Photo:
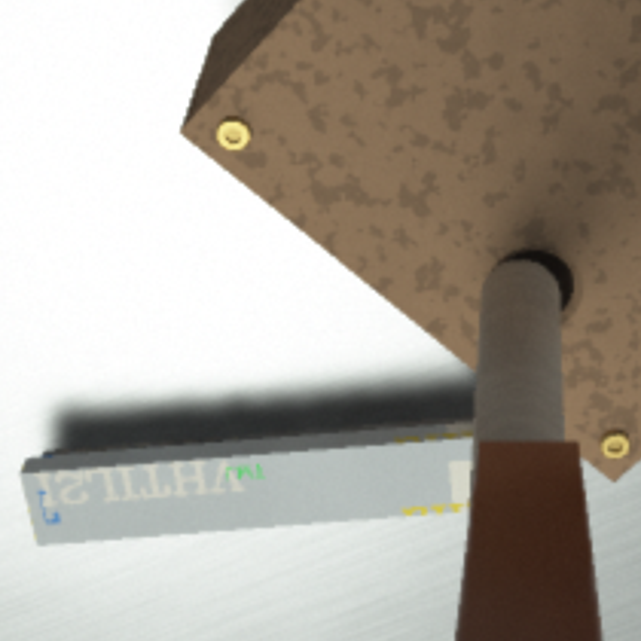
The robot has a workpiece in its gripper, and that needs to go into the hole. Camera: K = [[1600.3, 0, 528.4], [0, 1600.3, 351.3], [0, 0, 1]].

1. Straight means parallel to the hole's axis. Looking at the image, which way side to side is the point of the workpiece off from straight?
Right
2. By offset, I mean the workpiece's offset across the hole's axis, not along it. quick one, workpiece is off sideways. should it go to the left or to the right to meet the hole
to the right
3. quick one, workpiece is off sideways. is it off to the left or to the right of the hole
to the left
